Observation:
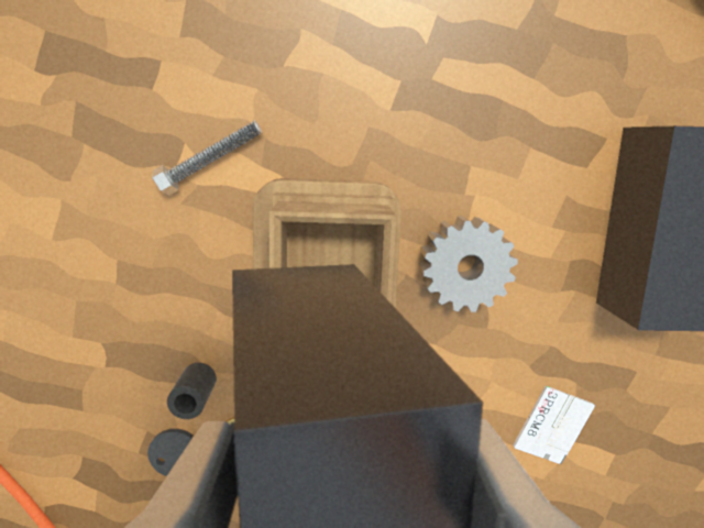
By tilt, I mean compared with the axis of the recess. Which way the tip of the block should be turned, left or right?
It should be turned to the right.
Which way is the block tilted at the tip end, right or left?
Left
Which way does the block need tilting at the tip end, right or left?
Right
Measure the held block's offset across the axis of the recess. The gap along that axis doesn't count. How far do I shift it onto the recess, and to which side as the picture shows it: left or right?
8.5 mm to the right
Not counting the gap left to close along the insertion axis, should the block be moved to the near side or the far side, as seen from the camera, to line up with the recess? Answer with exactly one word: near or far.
near
